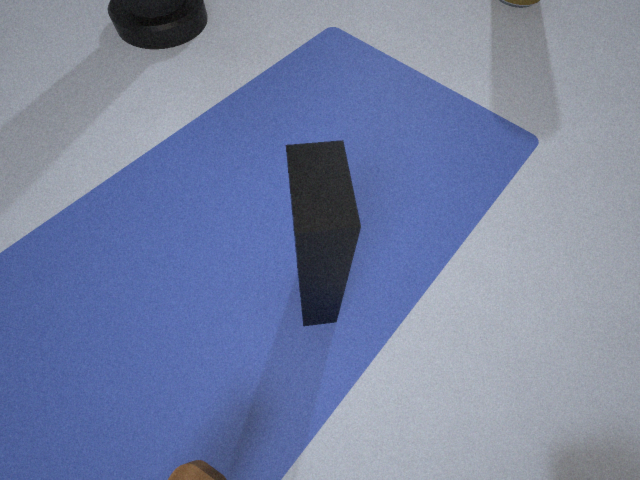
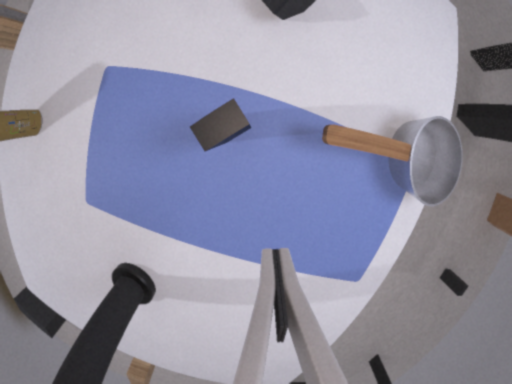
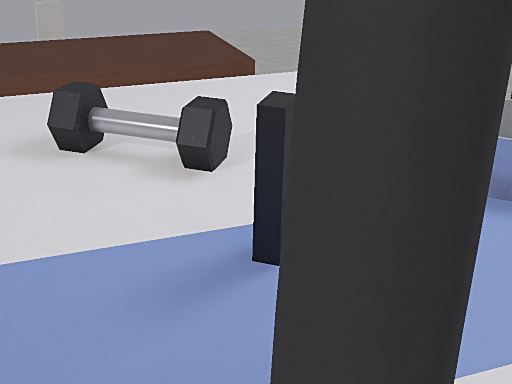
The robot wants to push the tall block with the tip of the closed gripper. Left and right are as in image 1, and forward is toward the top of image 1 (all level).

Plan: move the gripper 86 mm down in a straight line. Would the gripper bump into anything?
No
